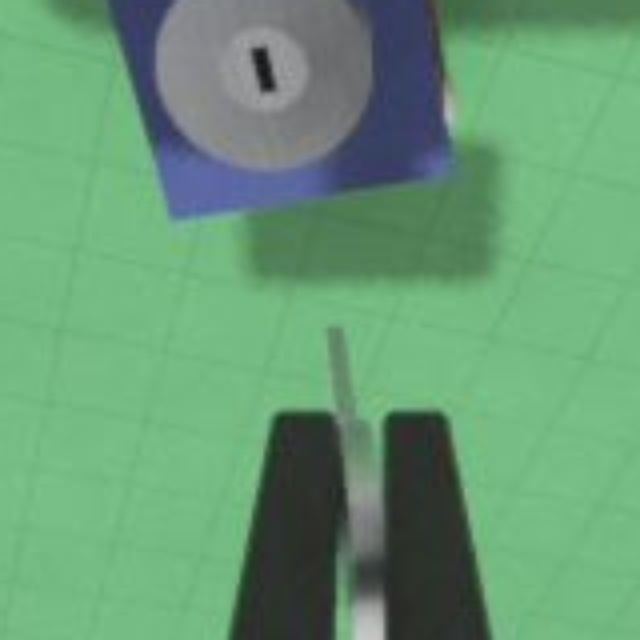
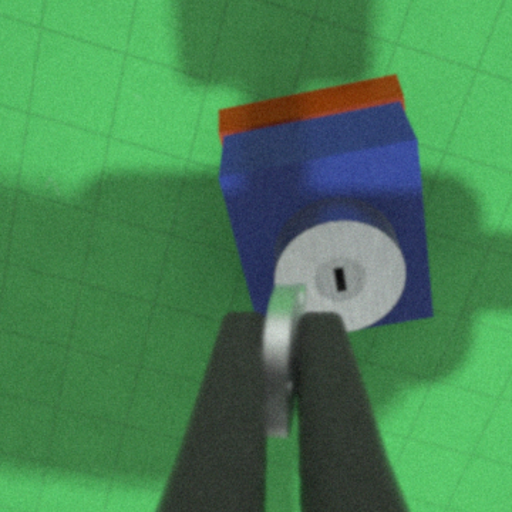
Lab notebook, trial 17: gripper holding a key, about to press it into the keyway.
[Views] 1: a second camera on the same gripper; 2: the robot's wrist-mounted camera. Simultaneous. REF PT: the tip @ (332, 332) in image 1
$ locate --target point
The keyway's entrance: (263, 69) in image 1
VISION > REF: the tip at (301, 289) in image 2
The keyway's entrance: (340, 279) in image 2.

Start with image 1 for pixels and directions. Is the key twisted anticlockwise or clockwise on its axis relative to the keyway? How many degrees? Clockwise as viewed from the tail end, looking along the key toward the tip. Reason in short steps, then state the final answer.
Across its tip, its midline runs from (323, 333) to (341, 332)
Matched to the keyway, that would run from (323, 334) to (341, 330)
So it's rolled about 11° clockwise
So: 11° clockwise
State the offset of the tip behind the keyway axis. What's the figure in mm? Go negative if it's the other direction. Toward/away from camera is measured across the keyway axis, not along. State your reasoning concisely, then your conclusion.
Image 1: tip at (332, 332), keyway at (263, 69)
Image 2: tip at (301, 289), keyway at (340, 279)
Let g be the gap along the axis, d the offset away from image 1's camera, and s the offset to the right in image 1
s ≈ 15.1 mm
In image 1 it looks 27.6 mm out along the axis: 0.32 g + 0.94 d - 0.13 s = 27.6
In image 2 it looks 0.5 mm out along the axis: 0.53 g - 0.79 d - 0.31 s = 0.5
Solving: g = 37.6 mm, d = 18.7 mm
So: 18.7
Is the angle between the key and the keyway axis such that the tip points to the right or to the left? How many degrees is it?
10° left
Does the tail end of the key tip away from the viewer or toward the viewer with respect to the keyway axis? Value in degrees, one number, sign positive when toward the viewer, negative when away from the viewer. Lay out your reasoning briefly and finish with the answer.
Tip at (332, 332)
30 mm back along its center line: (359, 534)
If it were straight, that would be at (319, 489)
The difference has a component of 43.9 px away from the viewer
At about 8.12 px/mm, that's 43.9 / 8.12 = 5.4 mm
Its tail end leans asin(5.4 / 30) = 10° that way, so its tip points toward the viewer
So: -10
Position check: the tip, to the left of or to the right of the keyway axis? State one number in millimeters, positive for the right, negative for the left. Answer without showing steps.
15.1
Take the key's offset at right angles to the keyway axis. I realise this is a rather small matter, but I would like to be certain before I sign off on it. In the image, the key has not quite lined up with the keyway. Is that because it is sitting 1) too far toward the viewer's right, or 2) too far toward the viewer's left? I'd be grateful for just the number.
1
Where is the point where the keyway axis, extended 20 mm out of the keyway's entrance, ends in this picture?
(248, 117)
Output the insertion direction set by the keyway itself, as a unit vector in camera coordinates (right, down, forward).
[0.02, -0.41, 0.91]
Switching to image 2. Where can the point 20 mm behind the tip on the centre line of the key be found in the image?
(289, 333)
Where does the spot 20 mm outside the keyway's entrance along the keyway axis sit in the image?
(348, 328)
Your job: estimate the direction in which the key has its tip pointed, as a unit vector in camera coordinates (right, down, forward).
[0.11, -0.39, 0.91]
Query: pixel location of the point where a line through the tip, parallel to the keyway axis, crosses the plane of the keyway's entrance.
(293, 198)
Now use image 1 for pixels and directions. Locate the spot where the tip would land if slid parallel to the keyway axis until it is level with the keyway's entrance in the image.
(343, 205)
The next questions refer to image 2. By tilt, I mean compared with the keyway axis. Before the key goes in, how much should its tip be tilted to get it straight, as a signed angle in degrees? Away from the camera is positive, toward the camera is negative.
-13°
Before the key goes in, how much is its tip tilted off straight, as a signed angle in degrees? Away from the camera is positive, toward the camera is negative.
+13°
